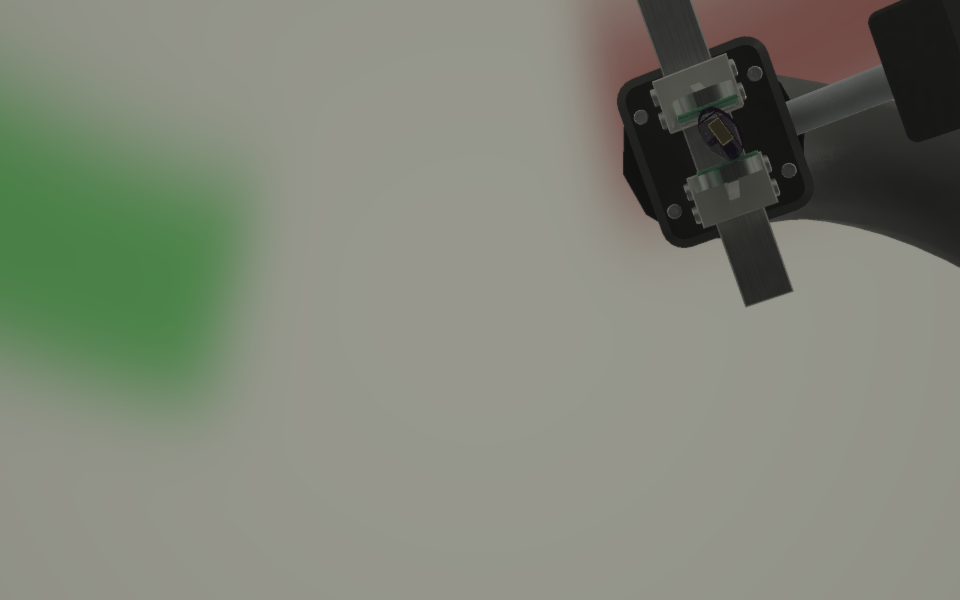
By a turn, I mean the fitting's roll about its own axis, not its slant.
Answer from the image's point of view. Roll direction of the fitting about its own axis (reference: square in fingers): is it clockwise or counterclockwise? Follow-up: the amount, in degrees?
17° counterclockwise
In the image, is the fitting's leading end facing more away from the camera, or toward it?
toward
